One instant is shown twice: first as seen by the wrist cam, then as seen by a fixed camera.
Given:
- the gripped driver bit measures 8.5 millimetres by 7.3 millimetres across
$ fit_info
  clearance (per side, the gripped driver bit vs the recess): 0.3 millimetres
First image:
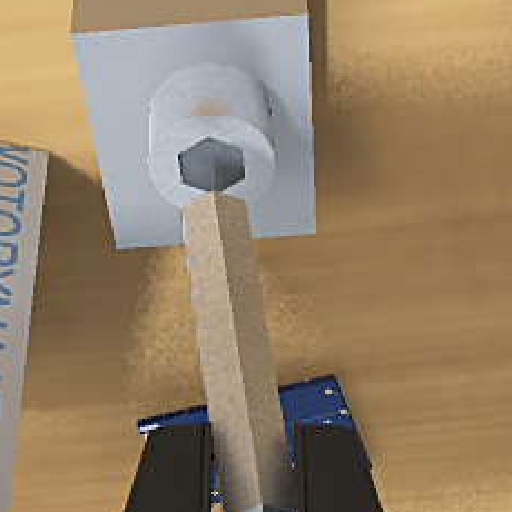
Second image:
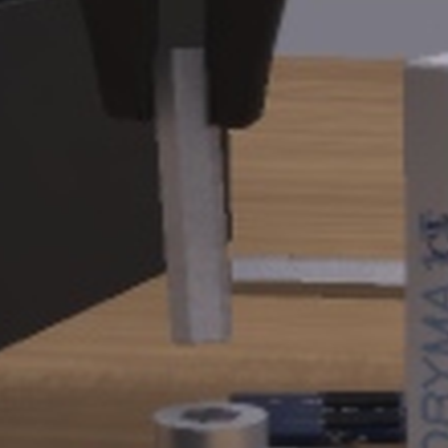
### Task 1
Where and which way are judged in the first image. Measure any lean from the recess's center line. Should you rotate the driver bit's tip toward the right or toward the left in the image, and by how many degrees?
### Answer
Toward the right, 6°

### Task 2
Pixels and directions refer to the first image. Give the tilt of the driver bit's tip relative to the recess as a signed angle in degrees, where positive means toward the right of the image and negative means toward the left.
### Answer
-6°

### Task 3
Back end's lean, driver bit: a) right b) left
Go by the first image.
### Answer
a

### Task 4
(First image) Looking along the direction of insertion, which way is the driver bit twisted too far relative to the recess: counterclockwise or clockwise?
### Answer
clockwise

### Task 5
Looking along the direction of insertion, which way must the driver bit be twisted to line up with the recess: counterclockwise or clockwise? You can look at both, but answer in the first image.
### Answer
counterclockwise

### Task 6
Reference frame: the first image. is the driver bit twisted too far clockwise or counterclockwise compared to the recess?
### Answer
clockwise

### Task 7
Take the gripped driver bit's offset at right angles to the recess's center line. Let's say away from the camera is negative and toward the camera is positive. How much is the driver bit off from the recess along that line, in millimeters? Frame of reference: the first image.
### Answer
+2.3 mm

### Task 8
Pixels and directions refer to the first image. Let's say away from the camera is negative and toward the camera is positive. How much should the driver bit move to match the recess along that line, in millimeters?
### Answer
-2.3 mm

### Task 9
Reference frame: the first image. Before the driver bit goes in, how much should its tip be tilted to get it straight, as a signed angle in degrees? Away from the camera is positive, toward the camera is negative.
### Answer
+9°

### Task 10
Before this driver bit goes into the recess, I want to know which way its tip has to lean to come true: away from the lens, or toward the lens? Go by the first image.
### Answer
Away from the lens
